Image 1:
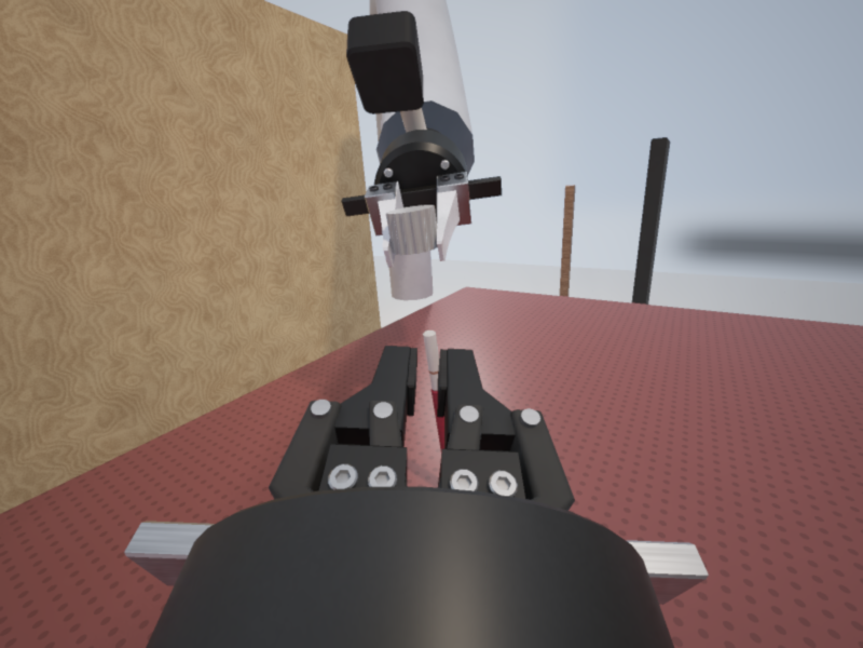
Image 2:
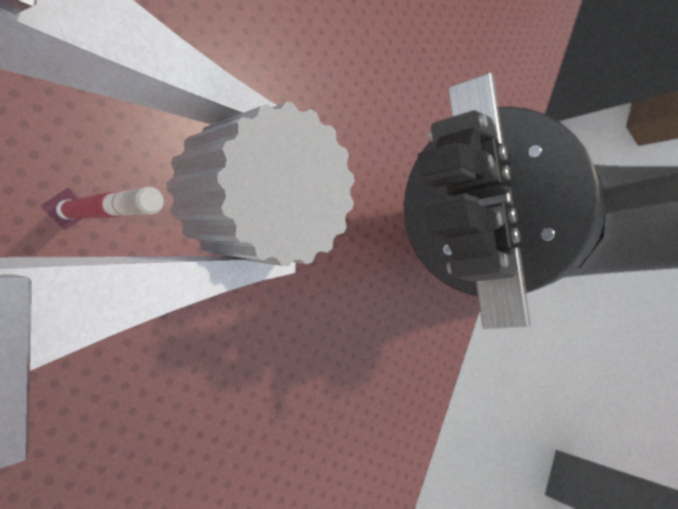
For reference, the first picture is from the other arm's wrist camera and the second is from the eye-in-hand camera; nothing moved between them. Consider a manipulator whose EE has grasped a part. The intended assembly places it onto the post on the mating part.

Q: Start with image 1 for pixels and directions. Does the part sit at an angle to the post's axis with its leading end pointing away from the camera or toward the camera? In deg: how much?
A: 0°
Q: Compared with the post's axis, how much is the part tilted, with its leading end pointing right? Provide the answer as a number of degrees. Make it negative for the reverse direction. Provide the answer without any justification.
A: 0
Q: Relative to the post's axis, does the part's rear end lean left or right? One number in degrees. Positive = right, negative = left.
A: 0
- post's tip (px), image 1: [429, 332]
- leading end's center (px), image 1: [416, 248]
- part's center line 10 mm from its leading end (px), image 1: [413, 228]
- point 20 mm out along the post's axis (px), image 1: [423, 297]
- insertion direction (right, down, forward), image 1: [0.13, 0.92, 0.38]
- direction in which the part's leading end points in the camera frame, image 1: [0.14, 0.92, 0.38]
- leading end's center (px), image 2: [233, 191]
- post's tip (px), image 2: [150, 200]
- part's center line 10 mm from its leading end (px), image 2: [261, 188]
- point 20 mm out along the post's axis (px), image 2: [179, 197]
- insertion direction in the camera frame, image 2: [-0.63, -0.05, 0.77]
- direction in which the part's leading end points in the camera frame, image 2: [-0.63, -0.06, 0.77]
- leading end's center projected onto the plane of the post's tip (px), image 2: [151, 200]
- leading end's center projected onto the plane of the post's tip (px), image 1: [428, 332]
